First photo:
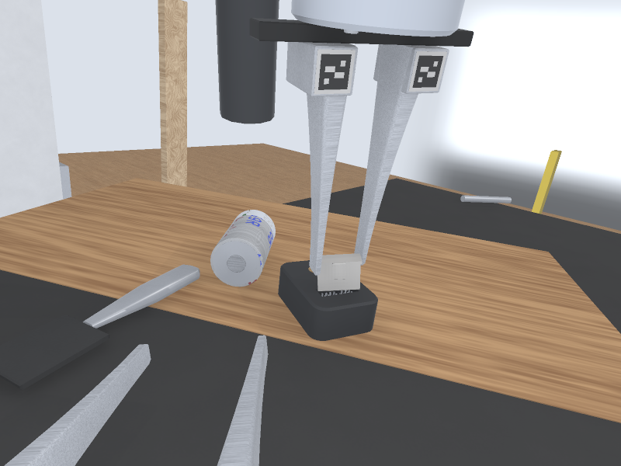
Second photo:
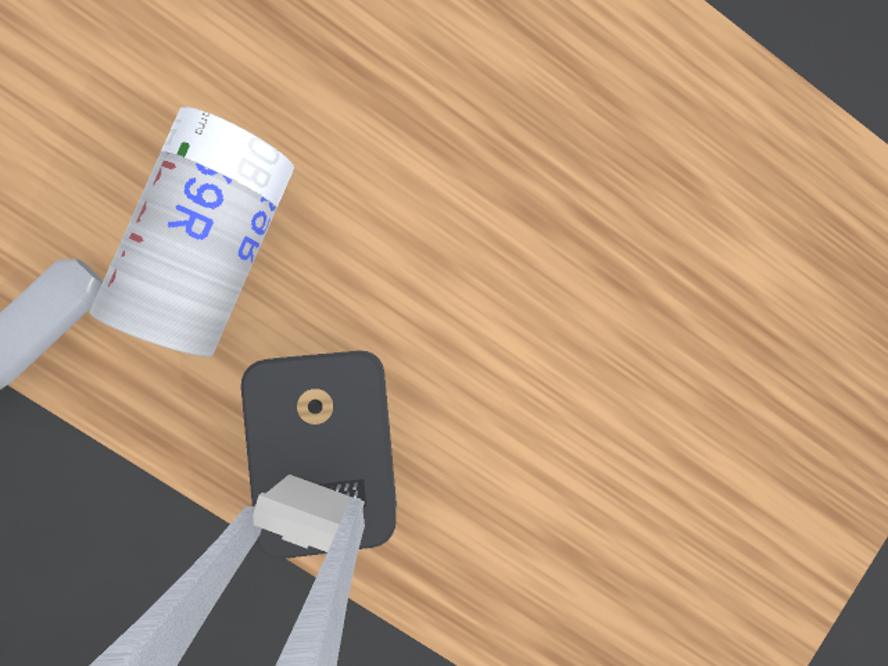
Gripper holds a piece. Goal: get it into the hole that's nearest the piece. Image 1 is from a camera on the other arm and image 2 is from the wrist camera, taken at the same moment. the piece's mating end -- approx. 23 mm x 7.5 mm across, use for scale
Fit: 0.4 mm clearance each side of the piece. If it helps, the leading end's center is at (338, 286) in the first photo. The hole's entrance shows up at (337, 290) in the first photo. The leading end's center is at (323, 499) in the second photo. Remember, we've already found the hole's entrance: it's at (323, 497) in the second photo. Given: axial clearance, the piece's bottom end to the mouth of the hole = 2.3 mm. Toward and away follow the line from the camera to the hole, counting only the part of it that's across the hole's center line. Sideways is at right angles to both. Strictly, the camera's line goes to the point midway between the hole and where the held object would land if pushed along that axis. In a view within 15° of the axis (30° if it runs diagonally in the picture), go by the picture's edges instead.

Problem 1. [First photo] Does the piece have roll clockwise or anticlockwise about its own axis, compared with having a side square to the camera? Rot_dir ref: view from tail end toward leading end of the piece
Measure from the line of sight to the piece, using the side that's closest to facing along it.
anticlockwise
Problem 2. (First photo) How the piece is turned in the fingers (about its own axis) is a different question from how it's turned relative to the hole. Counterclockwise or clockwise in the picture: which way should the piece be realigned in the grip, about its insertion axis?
counterclockwise
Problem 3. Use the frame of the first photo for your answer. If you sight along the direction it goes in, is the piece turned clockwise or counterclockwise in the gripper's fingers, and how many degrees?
Clockwise, 23 degrees
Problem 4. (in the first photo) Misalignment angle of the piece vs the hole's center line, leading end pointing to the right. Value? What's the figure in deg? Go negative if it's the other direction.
7
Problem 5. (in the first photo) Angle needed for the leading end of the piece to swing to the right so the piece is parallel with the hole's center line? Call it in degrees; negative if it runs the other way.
-7
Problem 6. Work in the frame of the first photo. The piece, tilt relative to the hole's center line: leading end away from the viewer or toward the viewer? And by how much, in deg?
away, 9°
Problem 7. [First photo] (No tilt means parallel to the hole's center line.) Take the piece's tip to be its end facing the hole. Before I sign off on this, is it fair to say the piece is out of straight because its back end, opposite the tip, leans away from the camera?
No
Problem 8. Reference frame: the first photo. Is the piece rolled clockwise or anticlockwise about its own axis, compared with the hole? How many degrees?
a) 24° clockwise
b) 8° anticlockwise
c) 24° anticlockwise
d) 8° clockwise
a
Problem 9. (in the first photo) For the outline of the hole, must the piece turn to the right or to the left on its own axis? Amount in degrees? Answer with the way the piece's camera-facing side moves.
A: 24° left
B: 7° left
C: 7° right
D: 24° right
D
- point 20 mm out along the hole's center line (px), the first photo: (342, 257)
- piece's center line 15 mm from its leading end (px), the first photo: (338, 264)
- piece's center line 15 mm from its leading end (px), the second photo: (304, 520)
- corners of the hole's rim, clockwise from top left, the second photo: (280, 488), (363, 478), (366, 507), (283, 516)
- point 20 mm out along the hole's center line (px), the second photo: (313, 518)
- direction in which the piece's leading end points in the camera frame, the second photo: [0.09, -0.09, 0.99]
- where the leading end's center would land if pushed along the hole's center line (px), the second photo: (324, 497)
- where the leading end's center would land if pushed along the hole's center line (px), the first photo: (337, 290)
